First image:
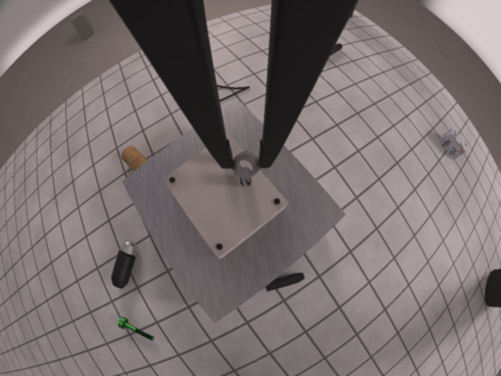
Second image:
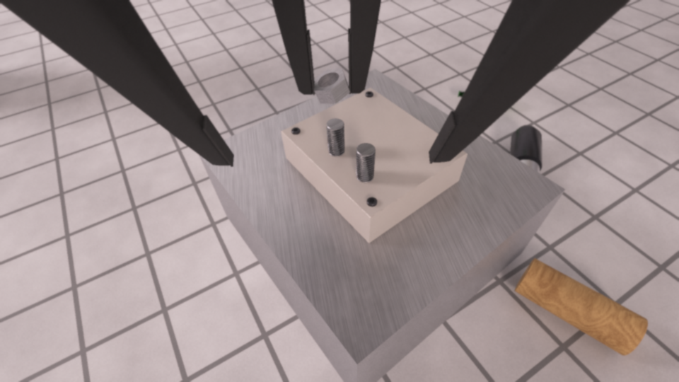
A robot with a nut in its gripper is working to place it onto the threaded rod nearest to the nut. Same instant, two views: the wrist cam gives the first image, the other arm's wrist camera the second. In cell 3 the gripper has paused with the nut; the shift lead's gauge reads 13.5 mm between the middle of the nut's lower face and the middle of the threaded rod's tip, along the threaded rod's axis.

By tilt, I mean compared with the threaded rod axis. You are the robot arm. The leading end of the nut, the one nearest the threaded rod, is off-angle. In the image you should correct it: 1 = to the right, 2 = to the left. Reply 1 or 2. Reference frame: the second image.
2
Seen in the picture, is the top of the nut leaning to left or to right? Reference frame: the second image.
left
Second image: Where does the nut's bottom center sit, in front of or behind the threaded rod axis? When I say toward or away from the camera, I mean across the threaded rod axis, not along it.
behind
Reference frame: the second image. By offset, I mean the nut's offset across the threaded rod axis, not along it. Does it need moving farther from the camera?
No.
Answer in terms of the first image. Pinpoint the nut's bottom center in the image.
(244, 167)
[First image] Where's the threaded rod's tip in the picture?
(245, 172)
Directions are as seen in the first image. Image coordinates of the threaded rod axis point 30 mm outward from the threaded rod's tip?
(243, 149)
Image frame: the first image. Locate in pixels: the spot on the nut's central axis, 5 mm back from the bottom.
(247, 163)
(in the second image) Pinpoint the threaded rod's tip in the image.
(335, 123)
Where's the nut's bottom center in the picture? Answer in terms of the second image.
(334, 93)
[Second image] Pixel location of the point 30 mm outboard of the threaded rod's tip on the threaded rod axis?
(331, 59)
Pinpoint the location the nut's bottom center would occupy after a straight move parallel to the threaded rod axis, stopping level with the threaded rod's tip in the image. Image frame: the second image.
(335, 119)
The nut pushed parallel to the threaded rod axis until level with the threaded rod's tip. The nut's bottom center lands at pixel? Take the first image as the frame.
(245, 176)
